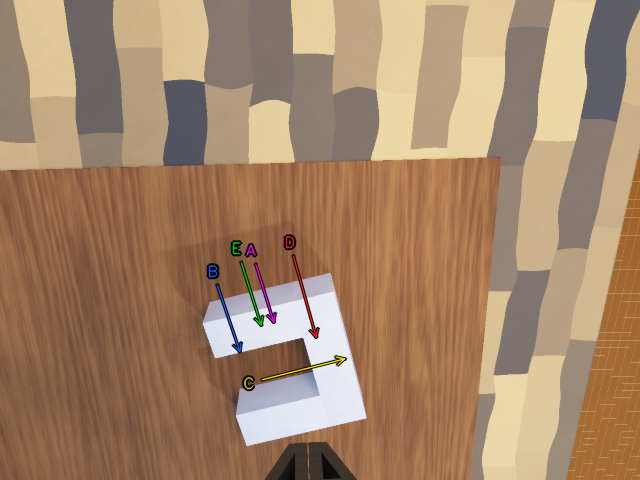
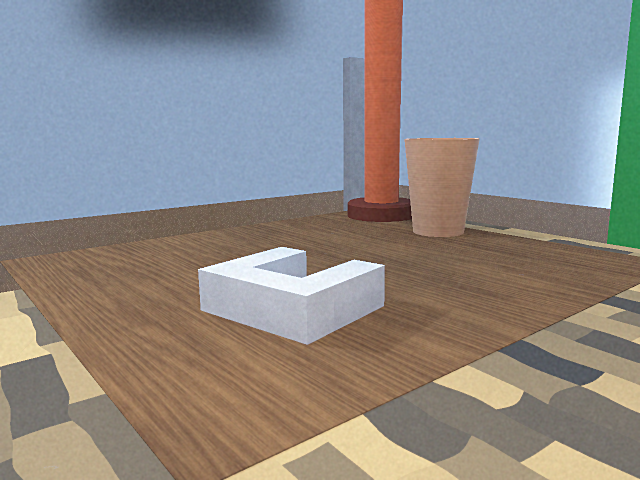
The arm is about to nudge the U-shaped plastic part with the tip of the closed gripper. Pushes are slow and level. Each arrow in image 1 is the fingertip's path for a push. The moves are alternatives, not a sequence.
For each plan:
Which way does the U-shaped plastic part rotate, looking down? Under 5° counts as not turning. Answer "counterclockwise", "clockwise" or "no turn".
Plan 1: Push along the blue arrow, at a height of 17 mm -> counterclockwise
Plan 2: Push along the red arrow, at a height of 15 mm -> clockwise
